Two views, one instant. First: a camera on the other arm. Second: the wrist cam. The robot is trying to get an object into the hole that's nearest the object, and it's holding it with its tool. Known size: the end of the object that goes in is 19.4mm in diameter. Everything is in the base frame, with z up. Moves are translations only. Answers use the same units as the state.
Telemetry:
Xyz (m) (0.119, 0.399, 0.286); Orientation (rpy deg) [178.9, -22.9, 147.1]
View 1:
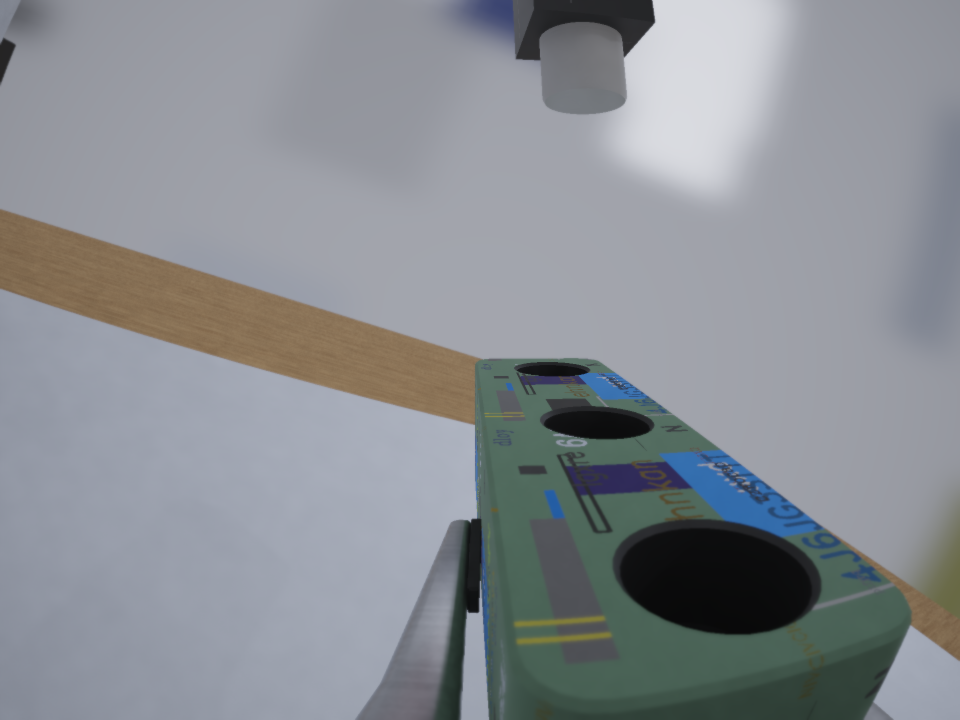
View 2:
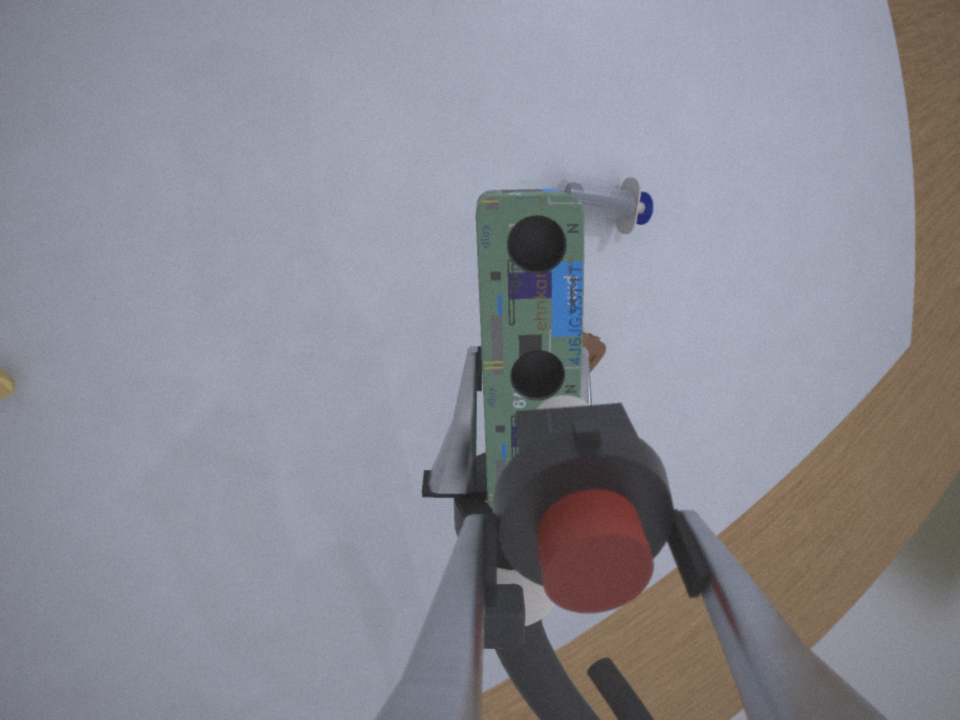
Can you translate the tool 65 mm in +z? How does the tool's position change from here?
(0.000, 0.000, 0.065)
